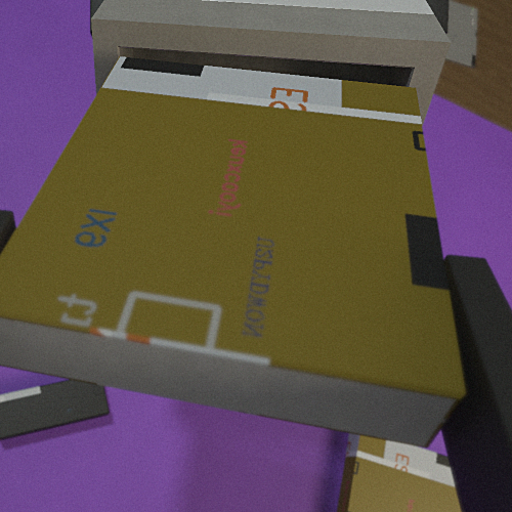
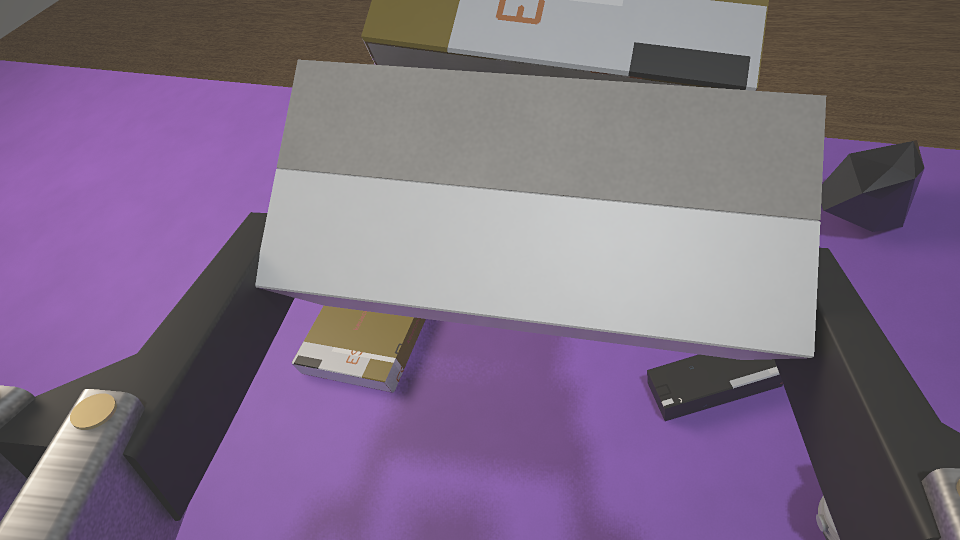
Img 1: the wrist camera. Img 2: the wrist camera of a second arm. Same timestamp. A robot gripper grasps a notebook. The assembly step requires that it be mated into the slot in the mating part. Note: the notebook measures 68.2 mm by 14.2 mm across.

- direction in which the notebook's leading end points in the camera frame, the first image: [0.22, -0.70, 0.68]
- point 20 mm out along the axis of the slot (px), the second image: (558, 14)
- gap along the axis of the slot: 5.6 mm
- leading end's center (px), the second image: (547, 86)
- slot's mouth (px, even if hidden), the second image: (545, 115)
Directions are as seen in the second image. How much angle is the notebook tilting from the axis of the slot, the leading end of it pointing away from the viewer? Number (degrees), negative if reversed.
-4
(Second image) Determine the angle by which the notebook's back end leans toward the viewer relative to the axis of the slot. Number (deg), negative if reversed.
-4
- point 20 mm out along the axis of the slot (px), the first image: (256, 127)
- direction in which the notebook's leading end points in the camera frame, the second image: [-0.21, 0.95, -0.21]
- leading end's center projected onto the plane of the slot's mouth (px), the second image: (544, 115)
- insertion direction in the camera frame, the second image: [-0.13, 0.98, -0.15]
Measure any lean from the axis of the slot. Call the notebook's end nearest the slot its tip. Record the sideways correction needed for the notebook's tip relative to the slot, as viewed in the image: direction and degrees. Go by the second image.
Right, 4°
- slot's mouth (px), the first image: (258, 89)
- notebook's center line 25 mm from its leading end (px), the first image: (246, 157)
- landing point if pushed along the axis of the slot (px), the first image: (259, 88)
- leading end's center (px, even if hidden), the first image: (258, 98)
